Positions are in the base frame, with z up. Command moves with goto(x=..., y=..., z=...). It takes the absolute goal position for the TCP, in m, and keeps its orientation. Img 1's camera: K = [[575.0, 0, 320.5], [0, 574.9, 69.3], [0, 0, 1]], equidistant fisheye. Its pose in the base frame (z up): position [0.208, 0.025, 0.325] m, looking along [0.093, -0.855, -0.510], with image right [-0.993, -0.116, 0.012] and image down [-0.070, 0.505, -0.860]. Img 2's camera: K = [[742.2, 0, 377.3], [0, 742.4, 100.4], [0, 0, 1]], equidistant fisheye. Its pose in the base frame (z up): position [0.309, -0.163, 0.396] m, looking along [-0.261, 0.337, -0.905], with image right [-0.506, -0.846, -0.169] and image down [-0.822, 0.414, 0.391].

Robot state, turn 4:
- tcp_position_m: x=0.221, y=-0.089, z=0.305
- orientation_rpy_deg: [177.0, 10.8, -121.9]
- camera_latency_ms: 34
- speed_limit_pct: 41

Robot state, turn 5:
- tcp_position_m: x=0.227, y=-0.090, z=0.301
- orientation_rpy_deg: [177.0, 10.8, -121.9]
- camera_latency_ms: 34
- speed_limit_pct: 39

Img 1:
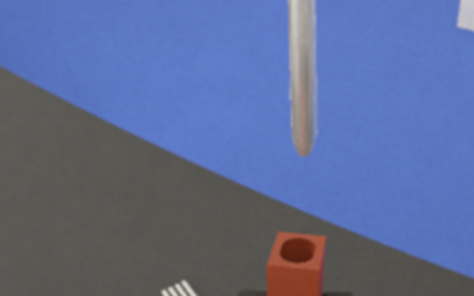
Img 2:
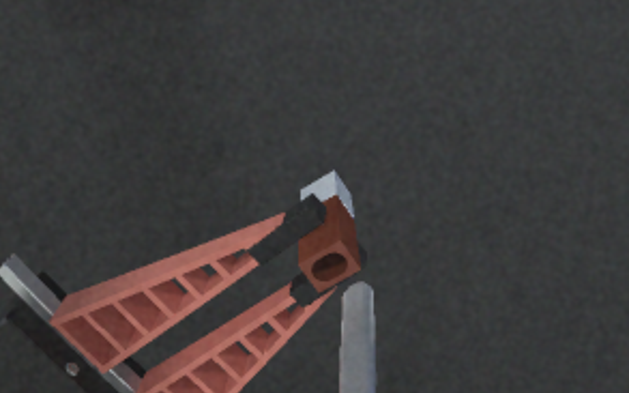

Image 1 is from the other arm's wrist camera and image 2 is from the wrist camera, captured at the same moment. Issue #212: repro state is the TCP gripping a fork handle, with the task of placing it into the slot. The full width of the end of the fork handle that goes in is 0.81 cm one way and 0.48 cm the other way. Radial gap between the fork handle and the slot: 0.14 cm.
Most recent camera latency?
34 ms
